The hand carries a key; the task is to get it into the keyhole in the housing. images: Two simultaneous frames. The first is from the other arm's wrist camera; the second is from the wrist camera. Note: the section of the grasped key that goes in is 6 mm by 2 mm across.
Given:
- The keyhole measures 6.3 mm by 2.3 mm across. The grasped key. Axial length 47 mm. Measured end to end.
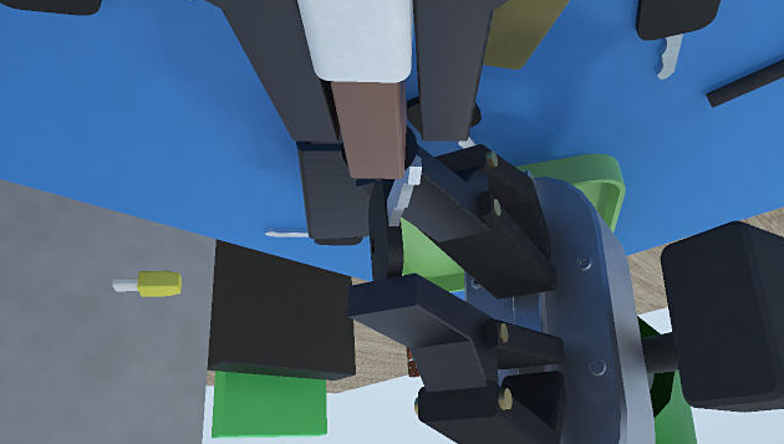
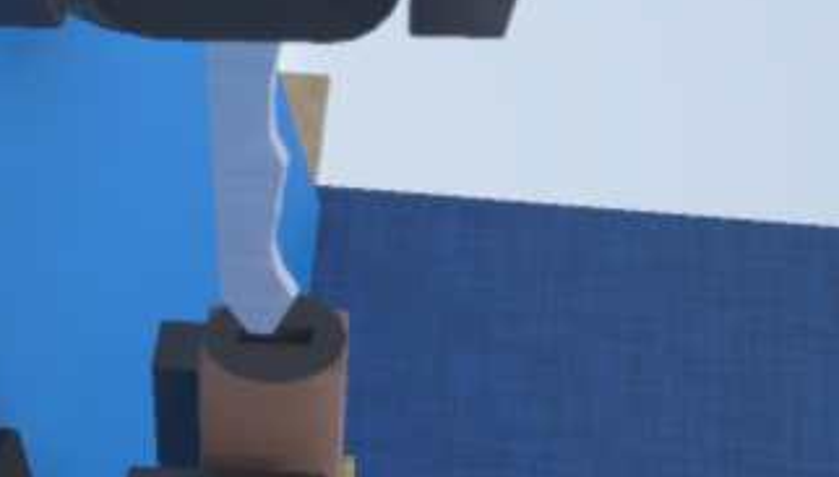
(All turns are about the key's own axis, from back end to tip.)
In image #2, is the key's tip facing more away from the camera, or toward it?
away
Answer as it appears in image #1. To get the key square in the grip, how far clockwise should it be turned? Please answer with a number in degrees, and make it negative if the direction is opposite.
7.1
